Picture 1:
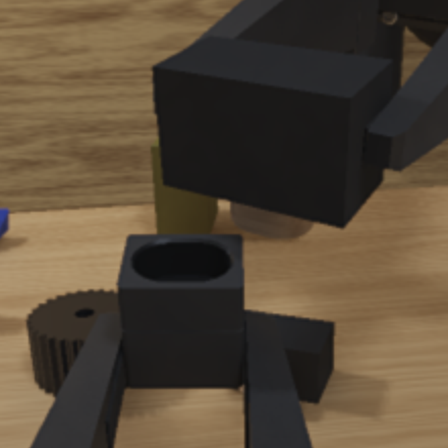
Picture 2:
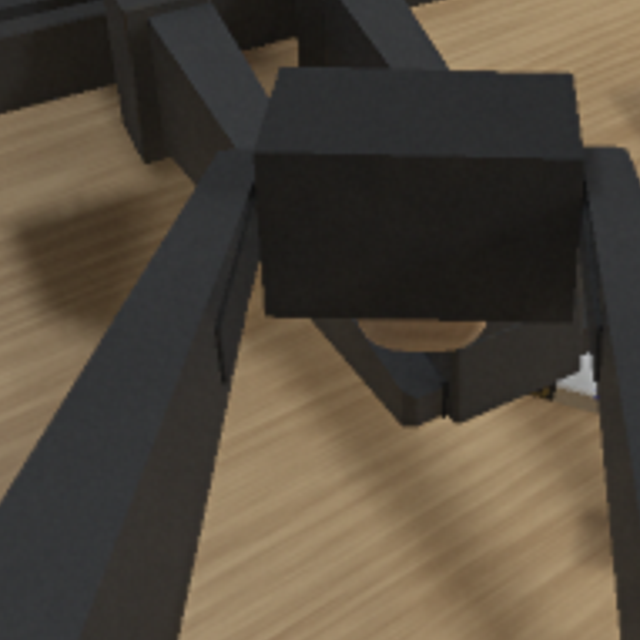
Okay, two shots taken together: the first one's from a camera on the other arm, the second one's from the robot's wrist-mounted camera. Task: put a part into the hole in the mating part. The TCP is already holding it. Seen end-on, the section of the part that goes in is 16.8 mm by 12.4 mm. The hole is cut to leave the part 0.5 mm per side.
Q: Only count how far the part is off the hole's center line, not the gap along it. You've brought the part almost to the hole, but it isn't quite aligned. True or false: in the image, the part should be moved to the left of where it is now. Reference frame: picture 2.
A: False
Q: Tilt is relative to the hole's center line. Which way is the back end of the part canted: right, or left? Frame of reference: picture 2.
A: It's canted right.
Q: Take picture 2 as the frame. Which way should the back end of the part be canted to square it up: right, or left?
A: It should be canted left.
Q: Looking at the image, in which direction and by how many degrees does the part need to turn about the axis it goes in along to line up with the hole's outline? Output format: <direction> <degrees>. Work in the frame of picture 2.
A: counterclockwise 30
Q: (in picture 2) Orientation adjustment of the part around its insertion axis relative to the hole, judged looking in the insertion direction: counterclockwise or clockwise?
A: counterclockwise
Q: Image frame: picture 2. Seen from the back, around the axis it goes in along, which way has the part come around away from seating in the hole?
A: Clockwise
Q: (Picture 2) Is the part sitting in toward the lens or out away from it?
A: in
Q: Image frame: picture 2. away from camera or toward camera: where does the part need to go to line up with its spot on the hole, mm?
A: away from camera, 18 mm
